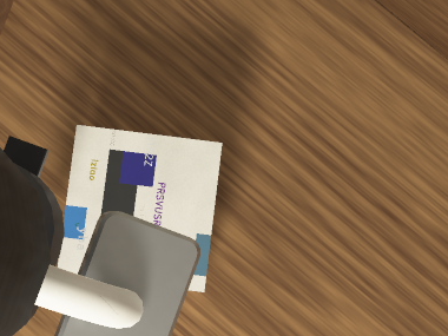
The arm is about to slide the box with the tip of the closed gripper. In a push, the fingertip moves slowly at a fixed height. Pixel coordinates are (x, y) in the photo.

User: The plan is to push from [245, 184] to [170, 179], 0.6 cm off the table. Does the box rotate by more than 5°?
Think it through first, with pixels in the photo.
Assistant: In the photo, it goes mostly left.
The center of mass is at [141, 211].
The push's line passes above the center of mass.
Pushing left, above the center of mass, turns it counterclockwise.
Answer: Yes
